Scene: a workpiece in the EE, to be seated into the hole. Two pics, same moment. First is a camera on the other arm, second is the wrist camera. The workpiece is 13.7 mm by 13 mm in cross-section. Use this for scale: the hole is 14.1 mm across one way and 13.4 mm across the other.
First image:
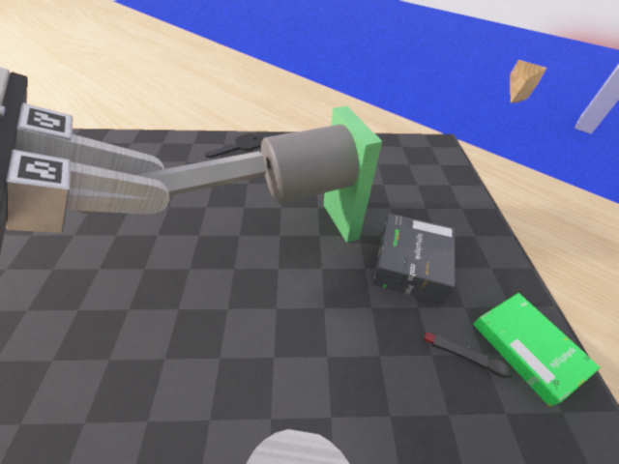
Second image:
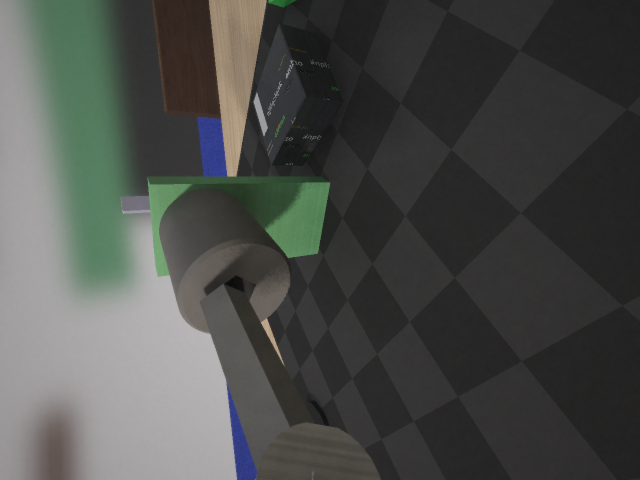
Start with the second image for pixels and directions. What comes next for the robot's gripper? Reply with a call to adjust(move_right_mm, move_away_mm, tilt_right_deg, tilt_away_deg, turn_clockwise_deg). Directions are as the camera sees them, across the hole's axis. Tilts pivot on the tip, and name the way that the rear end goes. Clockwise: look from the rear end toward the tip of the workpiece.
adjust(4.4, 2.2, 0, 0, 0)
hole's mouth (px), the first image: [269, 168]
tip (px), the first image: [262, 163]
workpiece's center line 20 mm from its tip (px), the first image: [226, 170]
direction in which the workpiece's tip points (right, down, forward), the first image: [0.93, -0.26, 0.28]
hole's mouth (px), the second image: [235, 294]
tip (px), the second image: [222, 302]
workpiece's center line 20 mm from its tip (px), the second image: [242, 348]
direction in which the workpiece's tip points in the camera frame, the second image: [-0.49, -0.45, 0.74]
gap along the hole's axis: 4 mm
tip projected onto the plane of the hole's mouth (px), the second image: [219, 295]
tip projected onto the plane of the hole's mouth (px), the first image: [269, 162]
